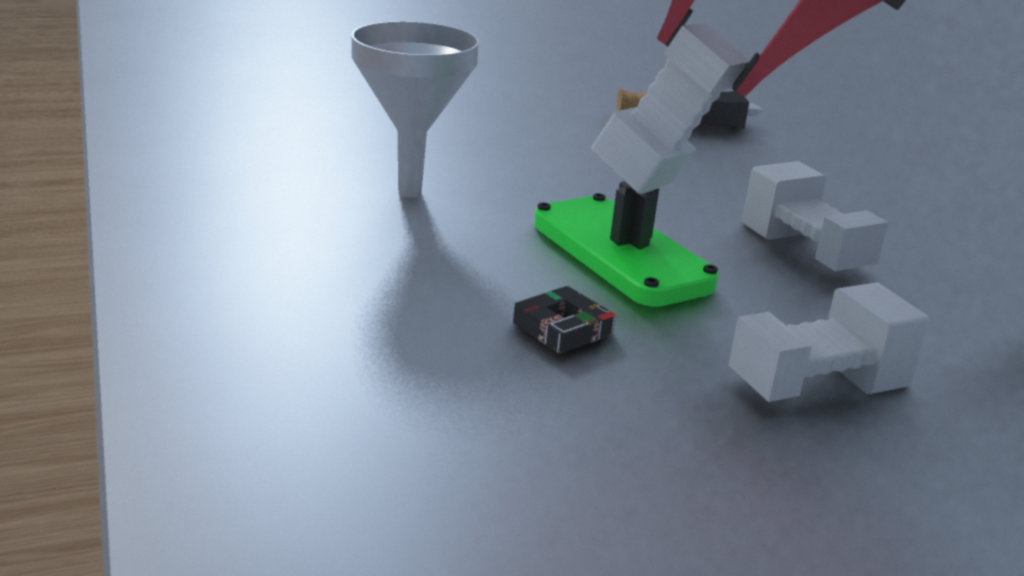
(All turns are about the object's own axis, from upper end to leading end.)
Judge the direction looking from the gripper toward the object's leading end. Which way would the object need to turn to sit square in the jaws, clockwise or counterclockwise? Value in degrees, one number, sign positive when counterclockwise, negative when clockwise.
+22
